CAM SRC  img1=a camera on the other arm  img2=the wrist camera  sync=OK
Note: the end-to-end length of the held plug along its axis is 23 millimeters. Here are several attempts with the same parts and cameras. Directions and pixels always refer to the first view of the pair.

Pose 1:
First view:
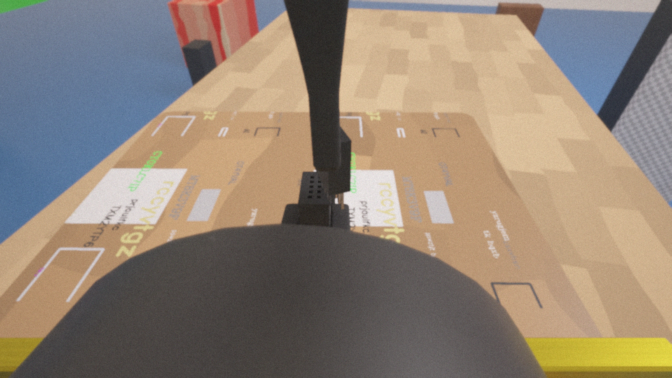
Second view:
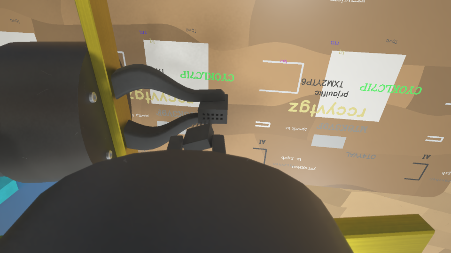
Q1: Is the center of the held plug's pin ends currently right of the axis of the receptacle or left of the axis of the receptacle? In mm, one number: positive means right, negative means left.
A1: +5

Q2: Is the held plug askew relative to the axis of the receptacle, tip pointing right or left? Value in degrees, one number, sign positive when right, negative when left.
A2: +0.5
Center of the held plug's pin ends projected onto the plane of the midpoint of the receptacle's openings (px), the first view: (332,199)
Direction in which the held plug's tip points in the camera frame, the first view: [0.01, 0.81, 0.58]
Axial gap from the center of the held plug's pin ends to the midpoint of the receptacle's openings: 0 mm

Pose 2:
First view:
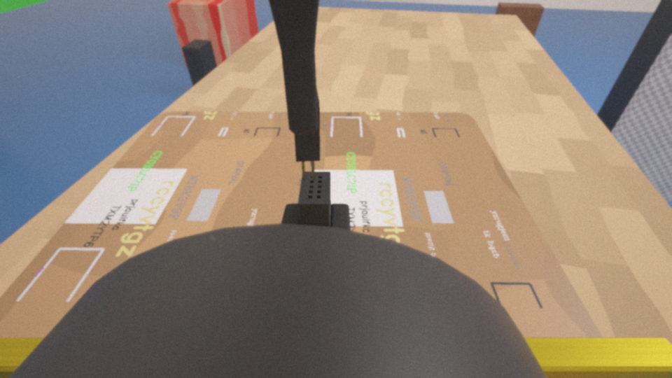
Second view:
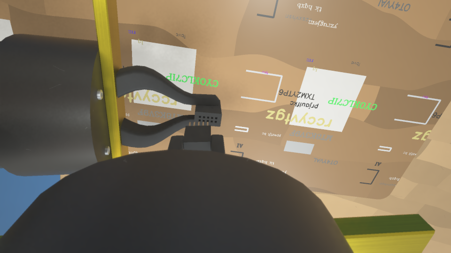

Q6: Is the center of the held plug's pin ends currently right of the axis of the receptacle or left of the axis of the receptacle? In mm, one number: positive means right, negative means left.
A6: -2

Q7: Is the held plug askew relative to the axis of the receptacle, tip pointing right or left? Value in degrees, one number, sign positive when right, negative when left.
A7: -1.0
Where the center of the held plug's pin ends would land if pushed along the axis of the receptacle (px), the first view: (309,197)
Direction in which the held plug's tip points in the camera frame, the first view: [-0.02, 0.81, 0.58]
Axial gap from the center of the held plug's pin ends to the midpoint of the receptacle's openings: 10 mm

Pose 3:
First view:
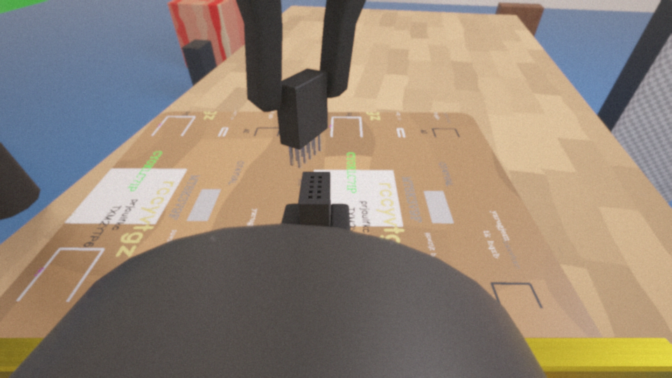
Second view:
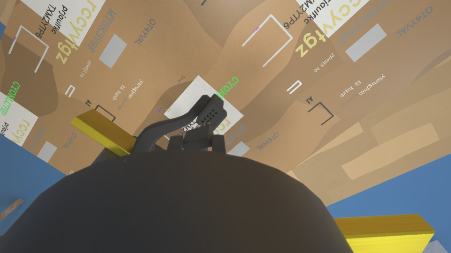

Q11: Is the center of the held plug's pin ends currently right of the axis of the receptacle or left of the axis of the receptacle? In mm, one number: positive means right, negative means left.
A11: -2

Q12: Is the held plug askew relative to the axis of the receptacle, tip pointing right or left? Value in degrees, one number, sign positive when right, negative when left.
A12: 0.0
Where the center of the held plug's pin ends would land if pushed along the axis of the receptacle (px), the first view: (308,192)
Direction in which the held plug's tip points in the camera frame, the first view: [0.00, 0.81, 0.58]
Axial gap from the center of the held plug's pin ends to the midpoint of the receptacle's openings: 12 mm

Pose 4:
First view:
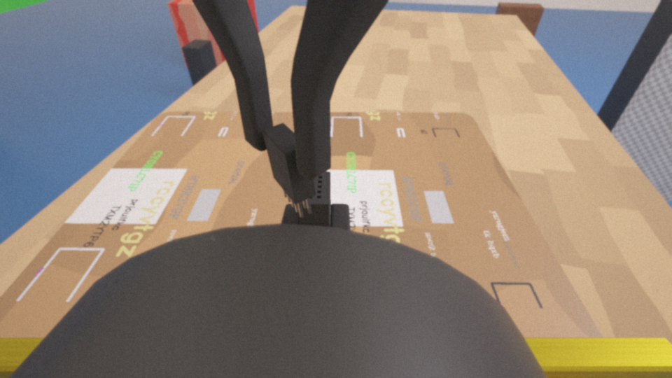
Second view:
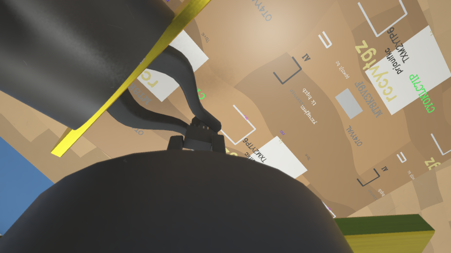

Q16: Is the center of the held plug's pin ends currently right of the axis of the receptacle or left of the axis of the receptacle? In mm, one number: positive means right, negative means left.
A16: -6

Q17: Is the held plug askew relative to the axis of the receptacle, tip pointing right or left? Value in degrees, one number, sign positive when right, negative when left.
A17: +4.5
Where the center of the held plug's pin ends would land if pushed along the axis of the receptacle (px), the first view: (297,205)
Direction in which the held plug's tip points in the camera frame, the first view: [0.07, 0.77, 0.63]
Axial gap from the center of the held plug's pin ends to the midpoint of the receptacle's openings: 0 mm

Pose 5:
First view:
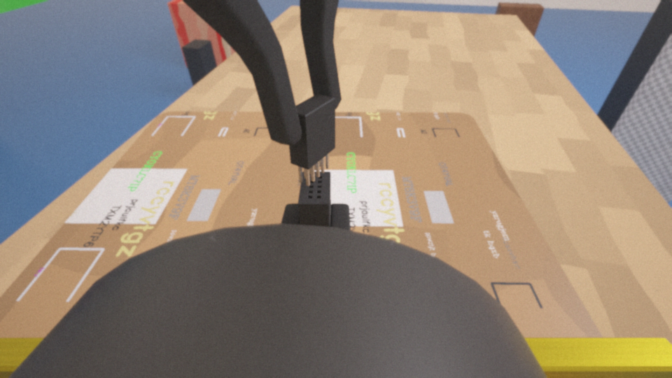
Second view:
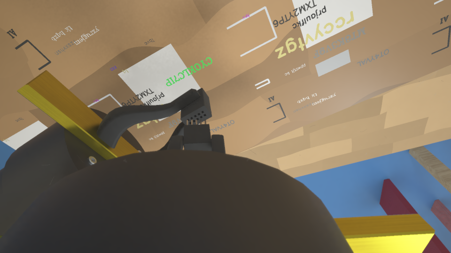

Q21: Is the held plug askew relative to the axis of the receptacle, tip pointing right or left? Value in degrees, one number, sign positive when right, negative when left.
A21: 0.0
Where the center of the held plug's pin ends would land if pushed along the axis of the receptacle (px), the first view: (315,186)
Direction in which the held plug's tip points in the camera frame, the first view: [0.00, 0.81, 0.58]
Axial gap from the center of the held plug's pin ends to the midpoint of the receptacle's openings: 4 mm
